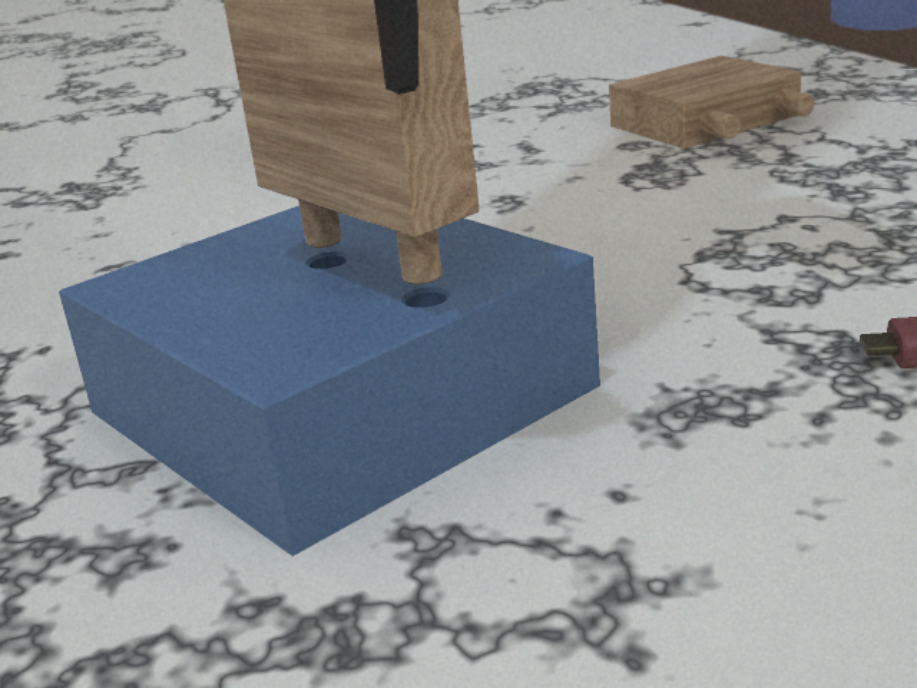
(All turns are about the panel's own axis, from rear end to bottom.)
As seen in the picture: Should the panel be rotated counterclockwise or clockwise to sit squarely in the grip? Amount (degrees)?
17 deg clockwise
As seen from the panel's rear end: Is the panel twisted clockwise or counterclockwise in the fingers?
counterclockwise
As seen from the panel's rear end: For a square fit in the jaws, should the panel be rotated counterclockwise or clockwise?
clockwise
